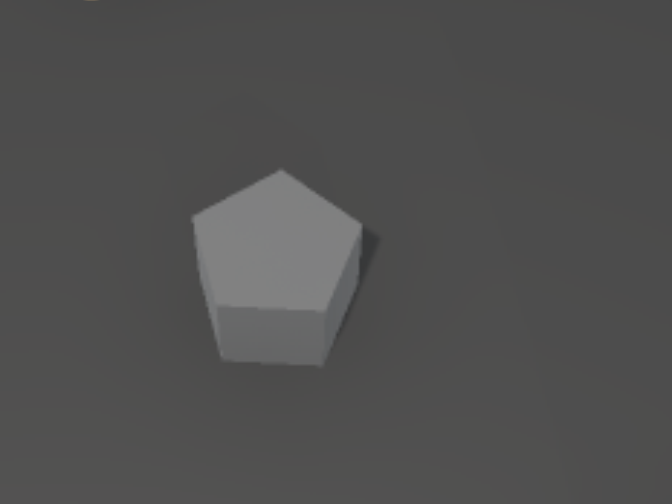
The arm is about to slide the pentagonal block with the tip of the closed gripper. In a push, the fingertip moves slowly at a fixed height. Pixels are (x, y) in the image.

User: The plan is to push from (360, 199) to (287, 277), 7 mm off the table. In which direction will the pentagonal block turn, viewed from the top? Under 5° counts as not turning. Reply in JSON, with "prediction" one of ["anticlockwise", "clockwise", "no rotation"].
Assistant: {"prediction": "no rotation"}
